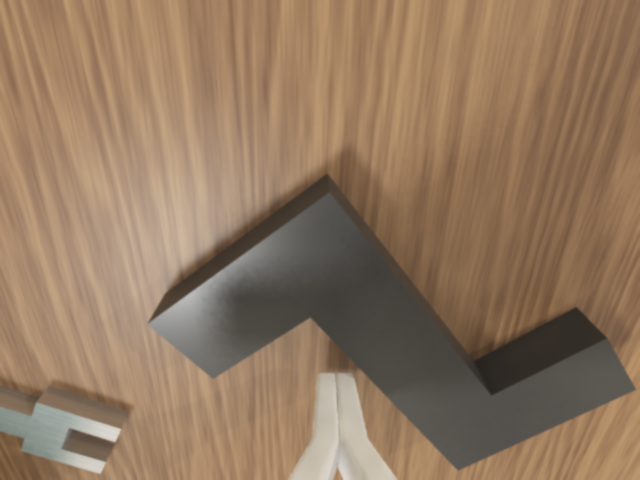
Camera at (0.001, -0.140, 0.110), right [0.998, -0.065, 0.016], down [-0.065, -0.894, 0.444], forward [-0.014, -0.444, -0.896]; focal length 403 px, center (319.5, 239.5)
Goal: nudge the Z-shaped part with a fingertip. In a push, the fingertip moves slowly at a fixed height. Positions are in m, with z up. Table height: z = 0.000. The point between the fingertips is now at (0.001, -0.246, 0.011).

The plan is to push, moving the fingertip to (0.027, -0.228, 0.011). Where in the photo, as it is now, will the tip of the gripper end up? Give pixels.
(413, 343)

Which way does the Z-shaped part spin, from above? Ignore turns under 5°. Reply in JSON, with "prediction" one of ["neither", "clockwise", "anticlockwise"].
{"prediction": "neither"}

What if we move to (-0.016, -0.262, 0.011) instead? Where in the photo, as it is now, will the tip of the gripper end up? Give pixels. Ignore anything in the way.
(290, 424)

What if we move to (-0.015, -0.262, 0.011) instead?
(291, 425)

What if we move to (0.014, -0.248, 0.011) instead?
(373, 390)

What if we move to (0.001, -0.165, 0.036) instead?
(320, 184)
